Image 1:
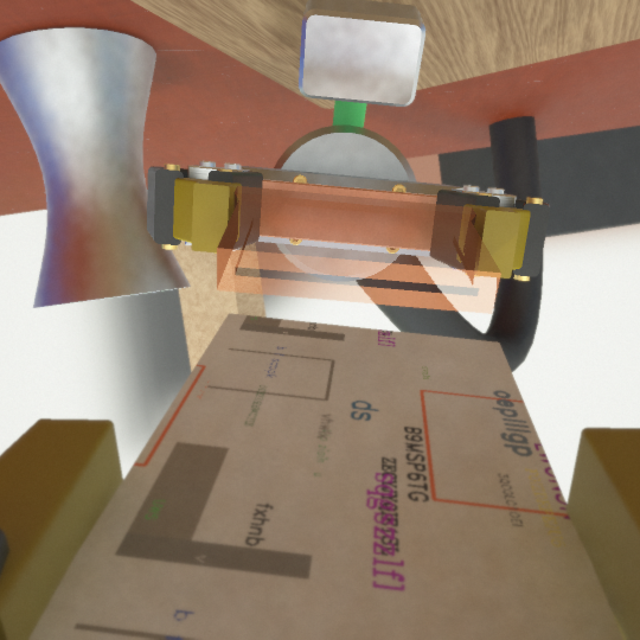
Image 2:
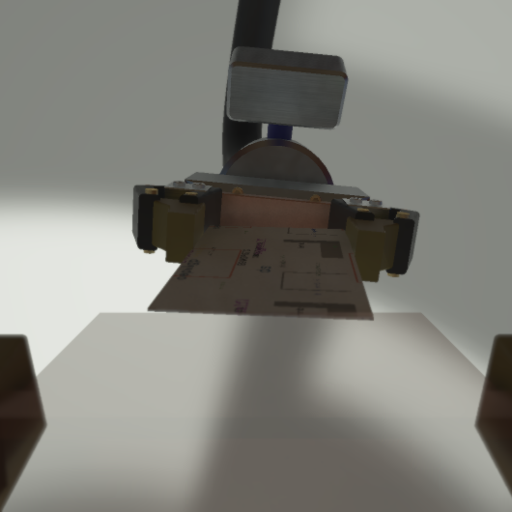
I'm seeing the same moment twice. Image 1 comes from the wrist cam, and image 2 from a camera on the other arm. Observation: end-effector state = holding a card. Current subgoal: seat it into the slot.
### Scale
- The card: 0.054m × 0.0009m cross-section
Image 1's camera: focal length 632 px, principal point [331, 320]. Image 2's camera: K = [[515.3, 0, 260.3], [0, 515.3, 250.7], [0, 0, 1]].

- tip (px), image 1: [362, 329]
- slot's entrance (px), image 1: [357, 281]
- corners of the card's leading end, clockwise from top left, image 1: [235, 313], [492, 341], [491, 345], [235, 317]
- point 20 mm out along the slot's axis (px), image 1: [361, 323]
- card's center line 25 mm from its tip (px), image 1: [357, 388]
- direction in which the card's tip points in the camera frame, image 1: [0.08, -0.37, 0.93]
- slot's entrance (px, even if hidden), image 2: [260, 337]
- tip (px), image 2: [258, 314]
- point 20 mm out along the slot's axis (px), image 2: [260, 307]
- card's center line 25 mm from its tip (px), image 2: [266, 279]
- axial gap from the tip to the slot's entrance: 20 mm
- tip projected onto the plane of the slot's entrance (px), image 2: [258, 344]
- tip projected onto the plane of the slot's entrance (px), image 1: [359, 288]
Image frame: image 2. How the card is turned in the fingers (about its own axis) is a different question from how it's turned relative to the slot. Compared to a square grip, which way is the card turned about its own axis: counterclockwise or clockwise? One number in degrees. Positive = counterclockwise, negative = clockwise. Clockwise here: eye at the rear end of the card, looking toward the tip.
-5
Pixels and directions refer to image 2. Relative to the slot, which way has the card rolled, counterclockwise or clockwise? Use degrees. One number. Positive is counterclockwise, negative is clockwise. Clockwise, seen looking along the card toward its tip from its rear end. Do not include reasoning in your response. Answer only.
1
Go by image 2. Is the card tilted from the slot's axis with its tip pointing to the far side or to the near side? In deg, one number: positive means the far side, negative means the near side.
5
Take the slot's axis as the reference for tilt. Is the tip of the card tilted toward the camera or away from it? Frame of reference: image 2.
away
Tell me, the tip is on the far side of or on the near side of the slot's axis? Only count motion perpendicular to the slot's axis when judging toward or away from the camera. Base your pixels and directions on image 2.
far side
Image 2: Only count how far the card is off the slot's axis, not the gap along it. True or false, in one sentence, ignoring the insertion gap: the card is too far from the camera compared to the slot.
True, it is too far from the camera.
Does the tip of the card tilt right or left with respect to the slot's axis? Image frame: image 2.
left
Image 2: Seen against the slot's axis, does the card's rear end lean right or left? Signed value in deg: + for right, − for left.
5
